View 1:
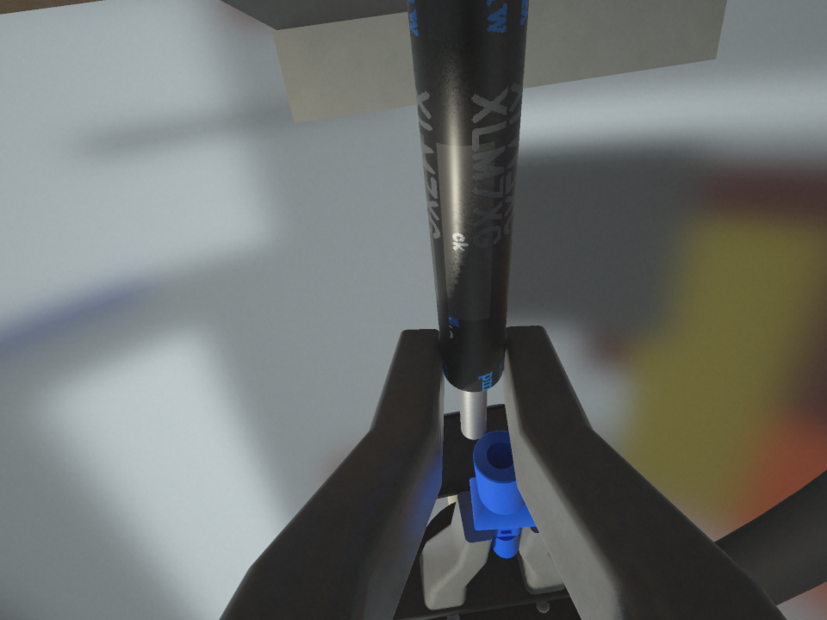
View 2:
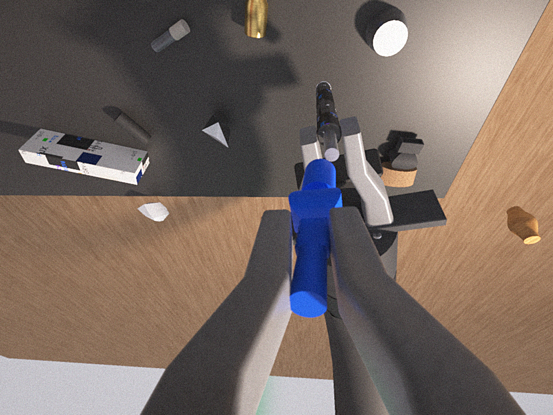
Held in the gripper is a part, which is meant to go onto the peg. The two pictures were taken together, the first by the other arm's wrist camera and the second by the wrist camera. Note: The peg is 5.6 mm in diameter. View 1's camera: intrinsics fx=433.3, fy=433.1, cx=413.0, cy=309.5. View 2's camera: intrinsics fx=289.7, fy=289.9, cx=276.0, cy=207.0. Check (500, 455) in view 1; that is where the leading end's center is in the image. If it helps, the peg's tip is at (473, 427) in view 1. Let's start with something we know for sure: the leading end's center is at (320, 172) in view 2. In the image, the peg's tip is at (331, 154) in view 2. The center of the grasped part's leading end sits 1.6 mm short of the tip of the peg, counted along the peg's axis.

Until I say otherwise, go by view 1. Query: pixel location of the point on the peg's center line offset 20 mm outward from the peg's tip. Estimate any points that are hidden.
(474, 466)
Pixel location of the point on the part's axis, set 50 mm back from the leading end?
(504, 528)
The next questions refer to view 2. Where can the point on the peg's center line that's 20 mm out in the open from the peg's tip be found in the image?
(334, 178)
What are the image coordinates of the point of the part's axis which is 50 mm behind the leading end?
(311, 258)
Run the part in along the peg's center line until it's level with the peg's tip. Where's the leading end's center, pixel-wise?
(320, 170)
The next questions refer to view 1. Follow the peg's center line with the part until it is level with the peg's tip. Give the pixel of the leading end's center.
(501, 451)
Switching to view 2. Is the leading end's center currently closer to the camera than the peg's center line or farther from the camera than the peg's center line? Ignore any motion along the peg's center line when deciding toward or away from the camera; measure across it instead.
Farther
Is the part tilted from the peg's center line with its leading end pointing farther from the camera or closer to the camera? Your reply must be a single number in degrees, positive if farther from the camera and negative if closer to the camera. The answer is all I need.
0
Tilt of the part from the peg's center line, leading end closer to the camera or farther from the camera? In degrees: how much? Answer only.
0°
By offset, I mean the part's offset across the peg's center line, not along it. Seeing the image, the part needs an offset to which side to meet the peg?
The right
